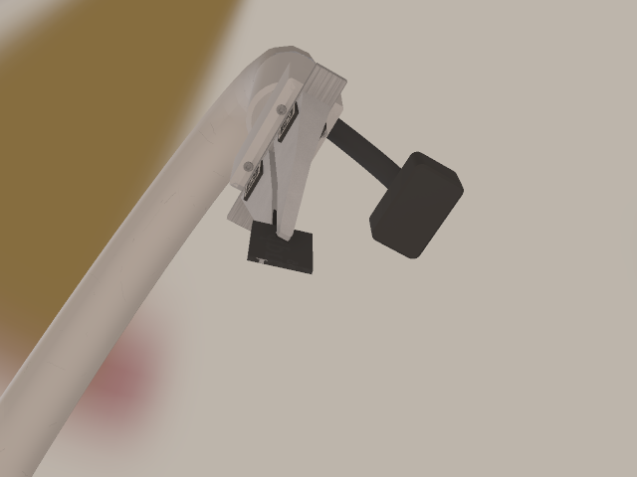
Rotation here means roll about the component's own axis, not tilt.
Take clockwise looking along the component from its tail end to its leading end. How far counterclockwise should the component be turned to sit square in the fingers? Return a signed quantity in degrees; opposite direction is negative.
+16
